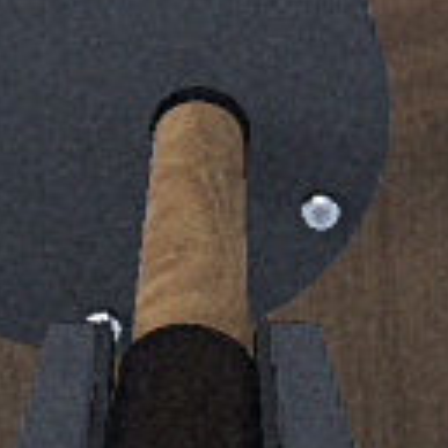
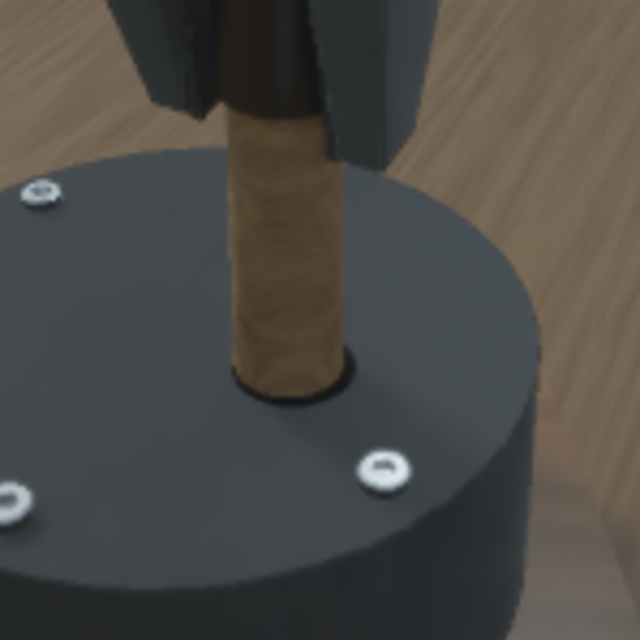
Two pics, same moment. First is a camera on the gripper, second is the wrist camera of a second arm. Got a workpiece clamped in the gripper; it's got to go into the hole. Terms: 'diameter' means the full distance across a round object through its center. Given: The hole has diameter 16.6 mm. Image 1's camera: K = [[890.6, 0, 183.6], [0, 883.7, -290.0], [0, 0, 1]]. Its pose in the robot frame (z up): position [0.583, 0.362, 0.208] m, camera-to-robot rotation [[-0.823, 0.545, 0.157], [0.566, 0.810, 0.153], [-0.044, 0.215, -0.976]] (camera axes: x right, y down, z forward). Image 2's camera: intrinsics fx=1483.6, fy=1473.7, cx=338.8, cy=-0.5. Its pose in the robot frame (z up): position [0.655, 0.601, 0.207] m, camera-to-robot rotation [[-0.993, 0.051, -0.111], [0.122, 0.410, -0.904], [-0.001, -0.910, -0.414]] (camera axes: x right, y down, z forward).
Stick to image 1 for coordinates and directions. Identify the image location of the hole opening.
[200, 130]
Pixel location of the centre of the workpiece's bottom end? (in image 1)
[198, 140]
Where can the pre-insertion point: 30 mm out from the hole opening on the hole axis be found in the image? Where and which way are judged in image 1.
[194, 285]
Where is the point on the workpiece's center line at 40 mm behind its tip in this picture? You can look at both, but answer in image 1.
[188, 370]
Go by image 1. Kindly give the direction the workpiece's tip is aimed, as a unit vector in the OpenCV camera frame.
[0.04, -0.21, 0.98]
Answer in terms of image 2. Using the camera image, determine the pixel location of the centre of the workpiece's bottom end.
[289, 362]
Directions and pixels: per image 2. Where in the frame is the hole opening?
[294, 366]
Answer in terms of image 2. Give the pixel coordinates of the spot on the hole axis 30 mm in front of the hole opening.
[291, 173]
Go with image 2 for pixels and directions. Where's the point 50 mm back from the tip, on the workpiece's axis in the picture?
[283, 22]
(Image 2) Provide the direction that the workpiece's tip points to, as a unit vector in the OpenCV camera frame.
[0.00, 0.91, 0.41]
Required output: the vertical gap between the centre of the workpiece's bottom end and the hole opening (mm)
1 mm
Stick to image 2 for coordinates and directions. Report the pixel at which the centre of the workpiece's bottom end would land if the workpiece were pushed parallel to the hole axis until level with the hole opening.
[289, 369]
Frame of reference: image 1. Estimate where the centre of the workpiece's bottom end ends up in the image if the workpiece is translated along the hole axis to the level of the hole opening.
[198, 135]
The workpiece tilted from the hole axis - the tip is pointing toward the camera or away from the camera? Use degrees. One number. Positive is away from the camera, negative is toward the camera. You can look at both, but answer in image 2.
0
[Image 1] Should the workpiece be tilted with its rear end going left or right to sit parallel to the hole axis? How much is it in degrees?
0 deg
